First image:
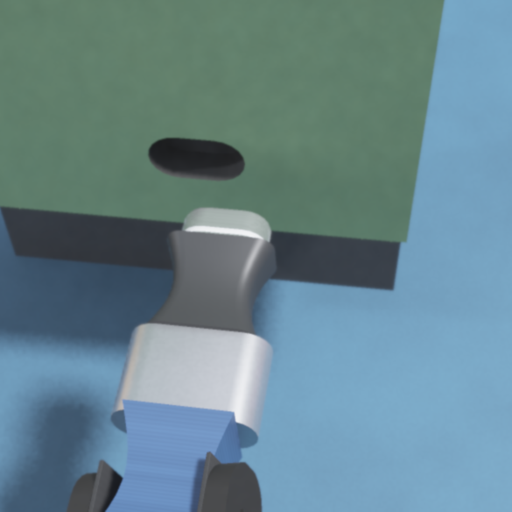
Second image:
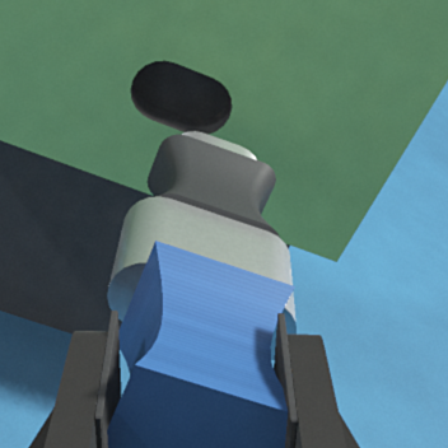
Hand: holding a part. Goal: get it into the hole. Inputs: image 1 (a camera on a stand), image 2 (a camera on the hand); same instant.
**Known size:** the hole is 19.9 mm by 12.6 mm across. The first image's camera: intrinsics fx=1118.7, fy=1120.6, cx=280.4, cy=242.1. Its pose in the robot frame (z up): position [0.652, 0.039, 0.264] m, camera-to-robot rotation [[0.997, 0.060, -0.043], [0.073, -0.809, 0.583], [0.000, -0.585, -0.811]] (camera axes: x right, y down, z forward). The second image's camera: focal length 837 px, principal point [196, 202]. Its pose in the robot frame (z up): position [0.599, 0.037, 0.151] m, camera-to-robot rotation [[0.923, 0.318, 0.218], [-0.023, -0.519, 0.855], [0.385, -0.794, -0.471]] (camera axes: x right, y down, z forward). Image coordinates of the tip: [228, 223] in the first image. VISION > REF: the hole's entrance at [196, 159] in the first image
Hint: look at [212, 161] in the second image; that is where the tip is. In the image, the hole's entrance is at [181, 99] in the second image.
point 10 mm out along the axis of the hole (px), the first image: [188, 198]
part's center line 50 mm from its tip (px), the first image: [178, 453]
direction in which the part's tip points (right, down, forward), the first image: [0.15, -0.81, 0.57]
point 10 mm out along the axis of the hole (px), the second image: [180, 121]
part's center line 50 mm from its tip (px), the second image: [201, 337]
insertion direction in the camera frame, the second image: [0.01, -0.51, 0.86]
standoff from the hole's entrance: 12.3 mm
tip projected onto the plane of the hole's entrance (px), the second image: [212, 132]
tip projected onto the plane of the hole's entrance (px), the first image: [236, 176]
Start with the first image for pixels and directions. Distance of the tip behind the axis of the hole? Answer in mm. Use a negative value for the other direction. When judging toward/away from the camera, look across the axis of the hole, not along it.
2.8
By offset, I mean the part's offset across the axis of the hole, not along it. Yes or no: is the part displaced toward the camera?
No
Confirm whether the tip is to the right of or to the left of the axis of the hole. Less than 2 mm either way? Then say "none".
right
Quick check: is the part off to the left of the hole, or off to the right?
It's off to the right.
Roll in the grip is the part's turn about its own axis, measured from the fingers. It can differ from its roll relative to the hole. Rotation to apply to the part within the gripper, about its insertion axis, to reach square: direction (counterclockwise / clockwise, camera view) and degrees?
counterclockwise, 19°
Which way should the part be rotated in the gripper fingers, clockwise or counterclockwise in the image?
Counterclockwise
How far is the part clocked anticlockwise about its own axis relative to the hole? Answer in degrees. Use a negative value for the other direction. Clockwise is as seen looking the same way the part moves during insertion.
3
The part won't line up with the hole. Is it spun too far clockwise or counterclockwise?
It's spun 3° too far counterclockwise.
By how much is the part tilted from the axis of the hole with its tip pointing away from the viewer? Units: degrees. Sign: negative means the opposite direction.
-1
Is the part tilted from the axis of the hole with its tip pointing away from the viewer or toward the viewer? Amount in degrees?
toward, 1 degree
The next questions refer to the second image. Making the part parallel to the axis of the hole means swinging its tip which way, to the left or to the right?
left
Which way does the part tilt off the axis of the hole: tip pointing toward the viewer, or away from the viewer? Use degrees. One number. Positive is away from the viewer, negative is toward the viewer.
0
